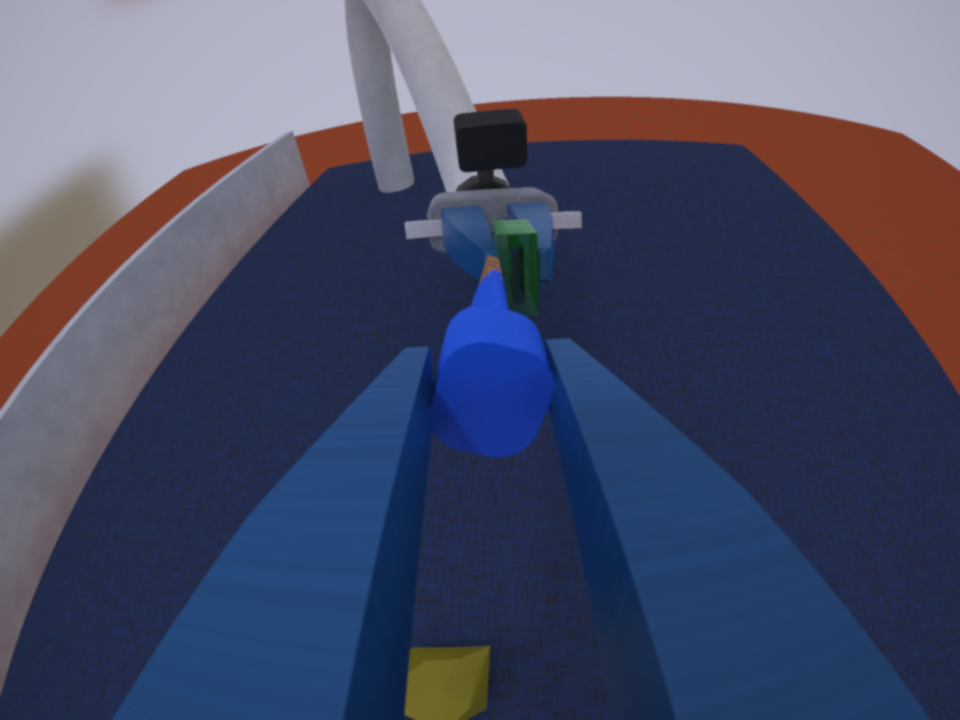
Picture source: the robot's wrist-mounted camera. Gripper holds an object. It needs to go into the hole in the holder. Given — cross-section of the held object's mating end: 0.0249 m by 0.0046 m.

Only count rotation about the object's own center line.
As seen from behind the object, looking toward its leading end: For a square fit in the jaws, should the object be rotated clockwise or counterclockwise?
Counterclockwise

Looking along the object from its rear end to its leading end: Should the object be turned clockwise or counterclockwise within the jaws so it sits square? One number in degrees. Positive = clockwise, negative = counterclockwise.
-18.5
